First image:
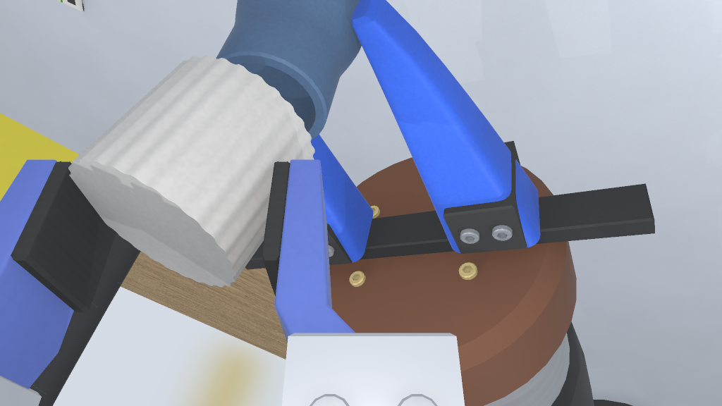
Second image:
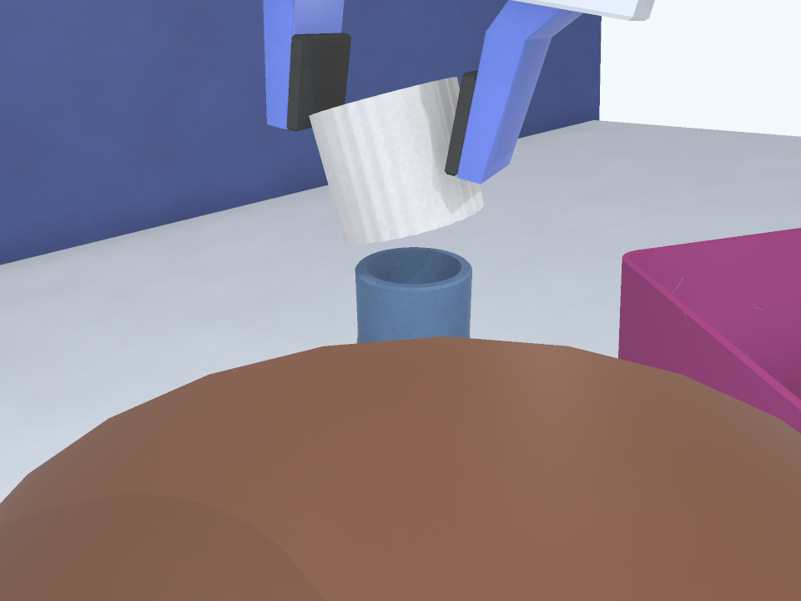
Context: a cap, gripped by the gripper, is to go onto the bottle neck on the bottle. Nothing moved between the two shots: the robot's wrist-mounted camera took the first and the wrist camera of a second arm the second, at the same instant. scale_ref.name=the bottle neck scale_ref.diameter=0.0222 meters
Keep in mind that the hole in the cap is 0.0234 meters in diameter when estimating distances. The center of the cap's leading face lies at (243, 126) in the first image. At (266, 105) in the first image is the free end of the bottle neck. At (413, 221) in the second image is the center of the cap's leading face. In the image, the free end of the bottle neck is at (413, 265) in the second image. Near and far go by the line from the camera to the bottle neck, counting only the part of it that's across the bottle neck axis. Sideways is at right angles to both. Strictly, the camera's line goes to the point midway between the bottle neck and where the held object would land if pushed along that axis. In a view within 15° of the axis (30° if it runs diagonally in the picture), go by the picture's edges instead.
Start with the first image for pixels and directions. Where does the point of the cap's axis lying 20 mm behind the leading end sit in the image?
(166, 215)

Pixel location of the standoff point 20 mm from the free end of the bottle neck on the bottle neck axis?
(229, 192)

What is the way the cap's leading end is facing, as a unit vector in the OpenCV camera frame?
[0.43, -0.73, 0.54]

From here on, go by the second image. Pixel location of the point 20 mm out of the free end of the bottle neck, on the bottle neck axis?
(413, 159)

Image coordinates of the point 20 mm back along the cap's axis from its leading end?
(386, 113)

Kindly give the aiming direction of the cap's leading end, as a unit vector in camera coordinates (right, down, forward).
[0.24, 0.93, 0.29]

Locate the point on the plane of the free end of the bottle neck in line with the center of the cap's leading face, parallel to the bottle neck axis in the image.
(413, 261)

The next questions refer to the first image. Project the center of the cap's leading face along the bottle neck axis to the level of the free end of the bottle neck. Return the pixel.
(258, 94)

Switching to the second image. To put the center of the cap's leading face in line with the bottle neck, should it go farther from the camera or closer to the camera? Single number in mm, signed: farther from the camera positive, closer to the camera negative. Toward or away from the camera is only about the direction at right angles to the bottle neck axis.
-2.5

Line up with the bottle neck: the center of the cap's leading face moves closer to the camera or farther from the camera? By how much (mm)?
Closer, 2.5 mm

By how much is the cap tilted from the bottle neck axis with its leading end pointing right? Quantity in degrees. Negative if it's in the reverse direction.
14

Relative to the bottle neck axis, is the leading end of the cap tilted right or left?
Right

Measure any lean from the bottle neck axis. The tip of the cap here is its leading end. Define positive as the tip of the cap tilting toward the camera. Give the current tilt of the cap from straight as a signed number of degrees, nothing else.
7

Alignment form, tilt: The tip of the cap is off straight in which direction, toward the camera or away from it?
The tip is off straight by 7° toward the camera.
